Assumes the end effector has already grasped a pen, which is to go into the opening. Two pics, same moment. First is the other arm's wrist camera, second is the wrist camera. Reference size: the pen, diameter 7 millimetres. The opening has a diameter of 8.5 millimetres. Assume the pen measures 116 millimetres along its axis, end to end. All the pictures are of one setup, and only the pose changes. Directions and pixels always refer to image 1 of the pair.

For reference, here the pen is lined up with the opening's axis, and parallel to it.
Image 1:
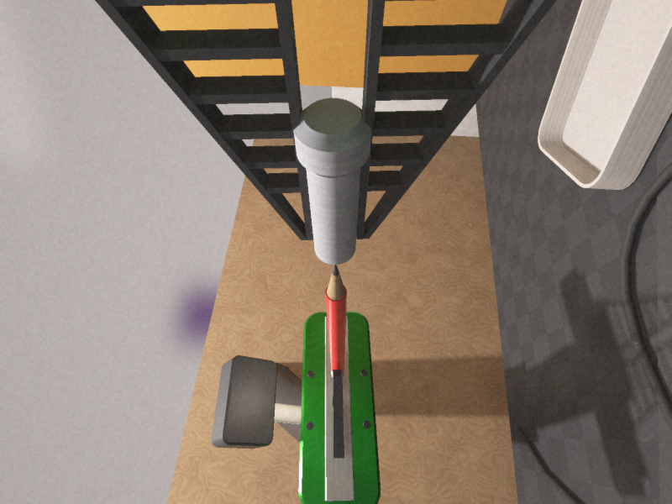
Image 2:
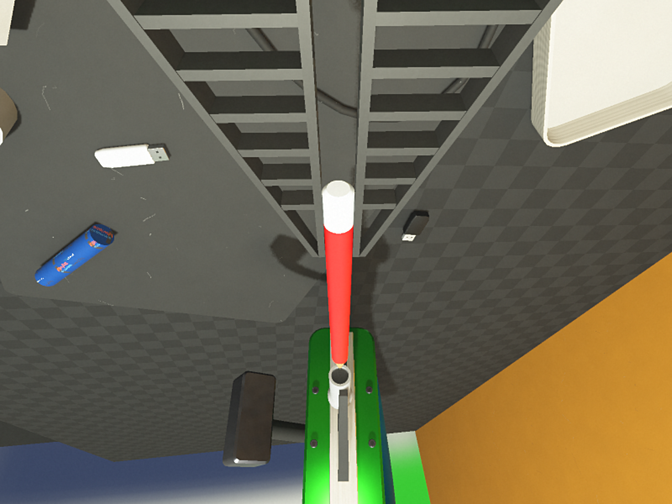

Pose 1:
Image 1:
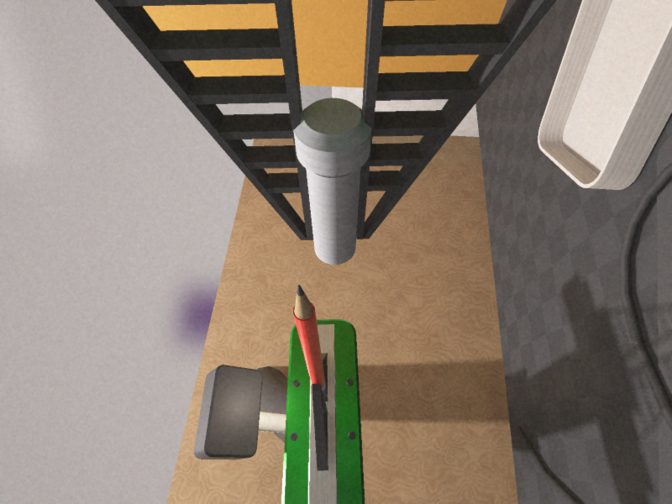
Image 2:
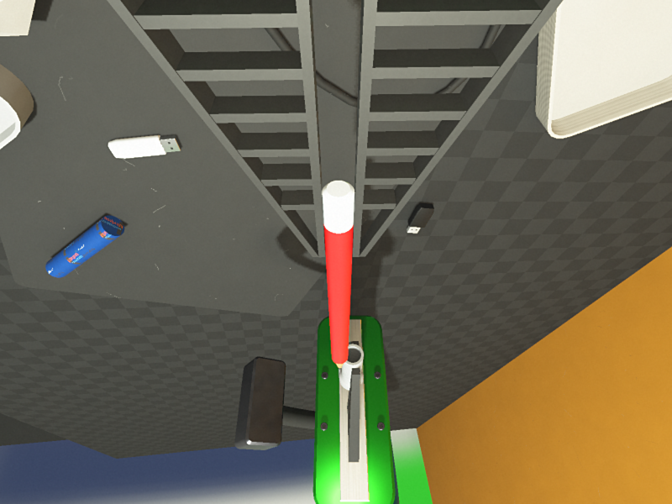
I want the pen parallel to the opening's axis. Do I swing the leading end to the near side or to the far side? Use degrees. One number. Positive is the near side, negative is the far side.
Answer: 0

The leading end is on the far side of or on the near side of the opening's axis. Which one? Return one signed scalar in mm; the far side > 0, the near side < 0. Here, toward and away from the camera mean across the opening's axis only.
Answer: -5.5

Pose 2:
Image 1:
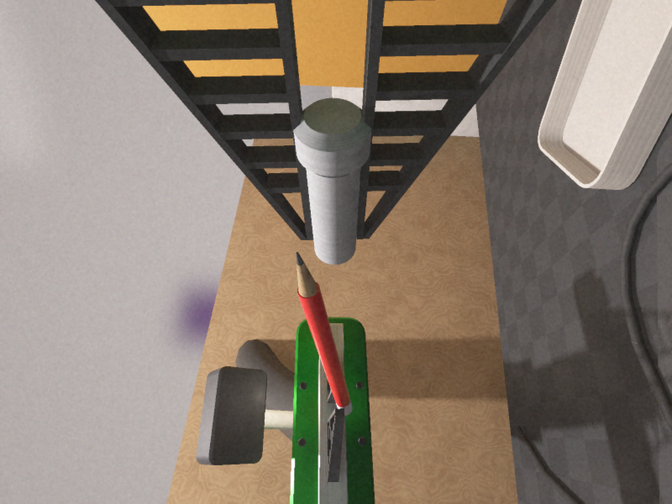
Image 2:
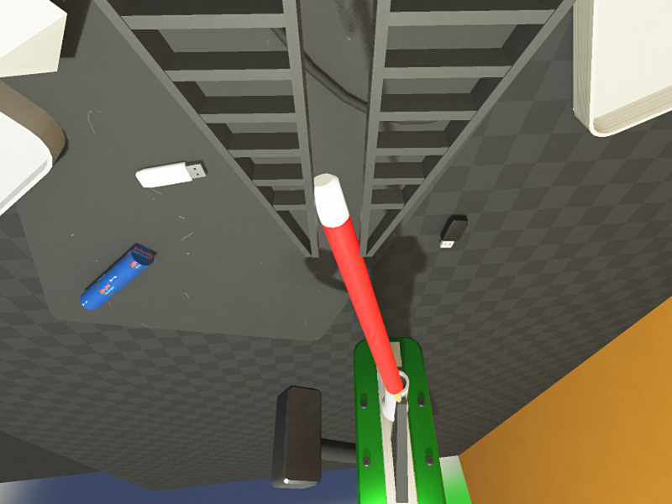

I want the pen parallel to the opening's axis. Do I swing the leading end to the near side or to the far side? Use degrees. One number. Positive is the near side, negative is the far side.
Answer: +11

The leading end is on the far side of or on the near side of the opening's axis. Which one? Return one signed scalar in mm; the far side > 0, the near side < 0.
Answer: +1.2

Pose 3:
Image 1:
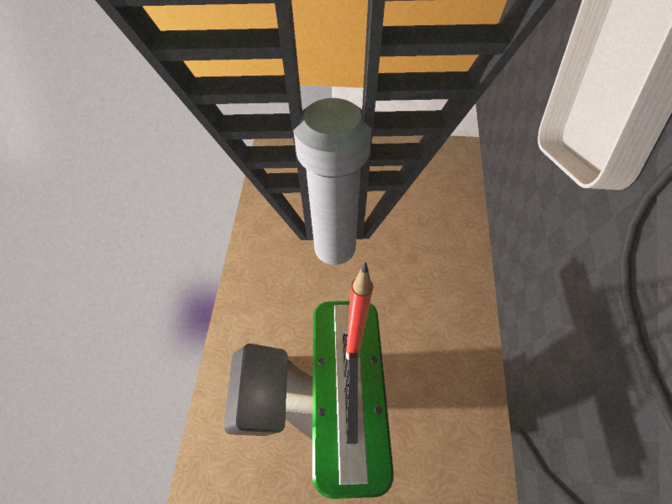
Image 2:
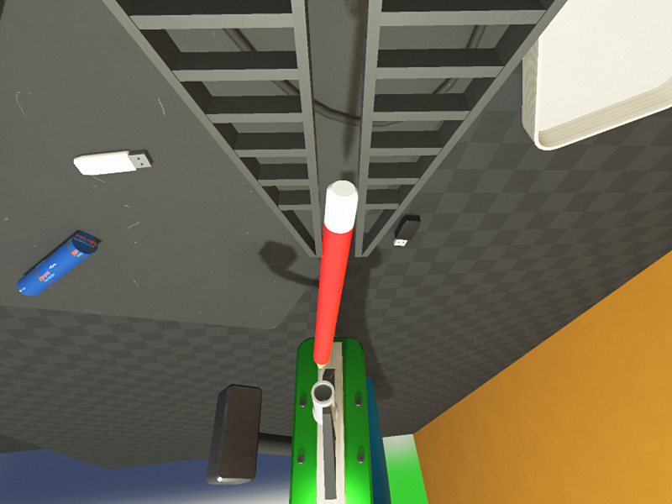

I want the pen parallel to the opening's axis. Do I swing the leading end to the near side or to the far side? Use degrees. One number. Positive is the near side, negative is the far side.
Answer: -5

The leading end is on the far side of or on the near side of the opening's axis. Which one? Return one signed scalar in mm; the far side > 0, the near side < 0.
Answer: -0.5

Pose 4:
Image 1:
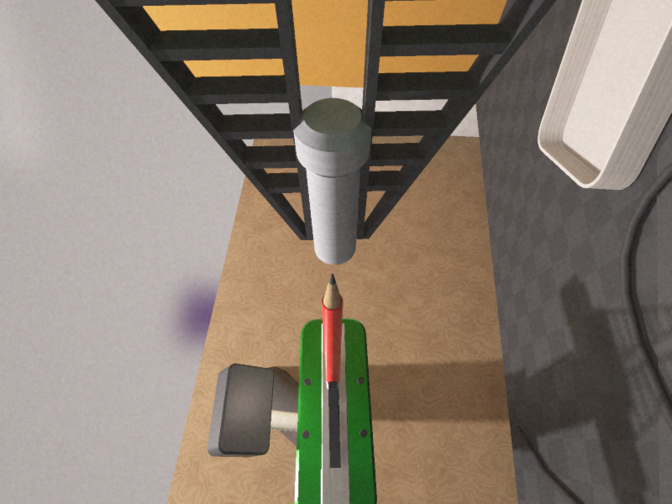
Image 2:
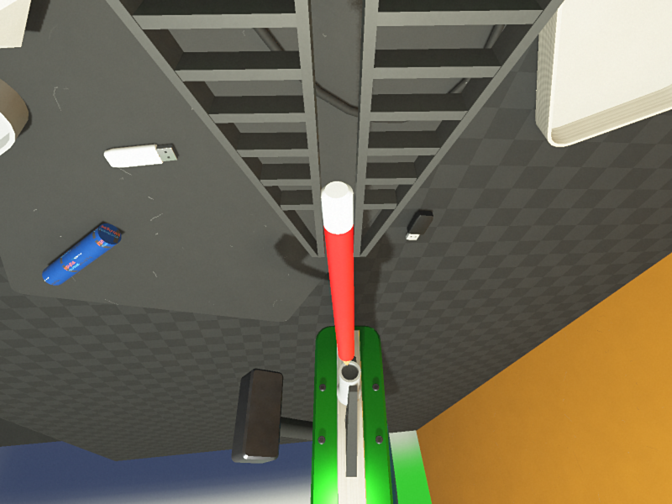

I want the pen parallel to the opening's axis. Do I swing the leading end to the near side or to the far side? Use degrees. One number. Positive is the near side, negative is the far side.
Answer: +2

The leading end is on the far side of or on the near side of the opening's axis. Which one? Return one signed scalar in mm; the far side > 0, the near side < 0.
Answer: -1.7

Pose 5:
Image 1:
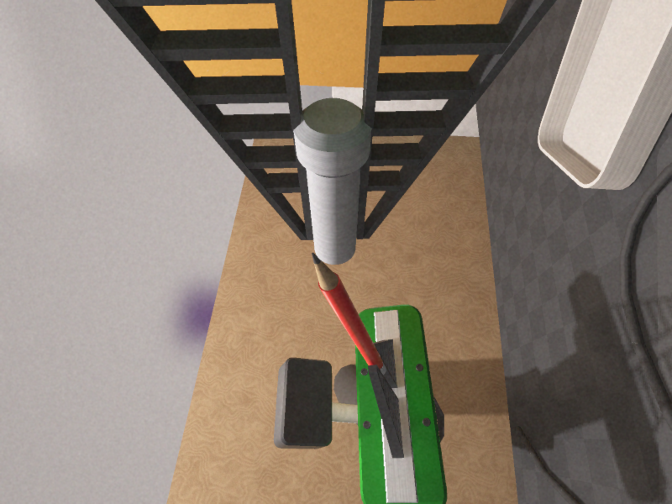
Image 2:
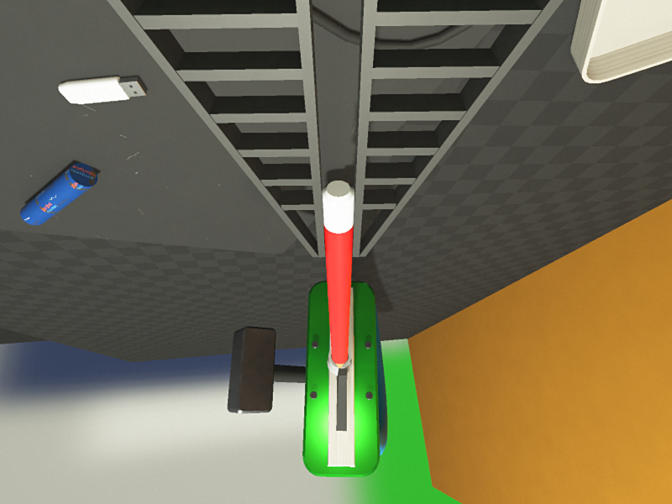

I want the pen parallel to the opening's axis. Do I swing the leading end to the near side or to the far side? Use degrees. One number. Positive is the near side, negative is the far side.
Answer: +1
